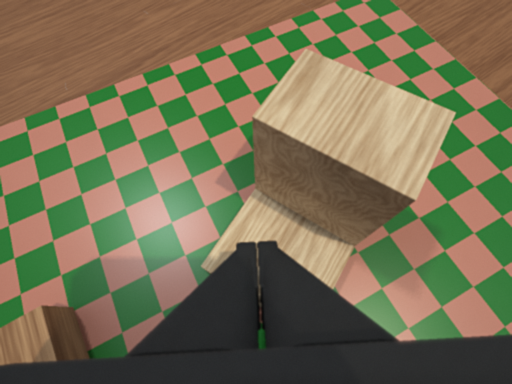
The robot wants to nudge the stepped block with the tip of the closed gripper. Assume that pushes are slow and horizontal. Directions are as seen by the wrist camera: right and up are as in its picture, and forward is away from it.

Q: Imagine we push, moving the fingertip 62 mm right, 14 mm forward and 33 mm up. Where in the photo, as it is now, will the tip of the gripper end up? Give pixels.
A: (398, 177)

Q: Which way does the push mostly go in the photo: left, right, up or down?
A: right

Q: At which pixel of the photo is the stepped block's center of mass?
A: (322, 179)

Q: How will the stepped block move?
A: It slides, and turns counterclockwise by about 45° (seen from above).

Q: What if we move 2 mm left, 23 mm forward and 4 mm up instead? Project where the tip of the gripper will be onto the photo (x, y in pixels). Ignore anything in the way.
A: (253, 240)

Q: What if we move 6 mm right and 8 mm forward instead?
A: (272, 255)

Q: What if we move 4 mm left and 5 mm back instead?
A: (247, 263)

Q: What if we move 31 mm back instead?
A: (258, 287)

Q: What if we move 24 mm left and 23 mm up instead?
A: (195, 202)

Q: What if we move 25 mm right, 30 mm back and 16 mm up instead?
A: (346, 228)
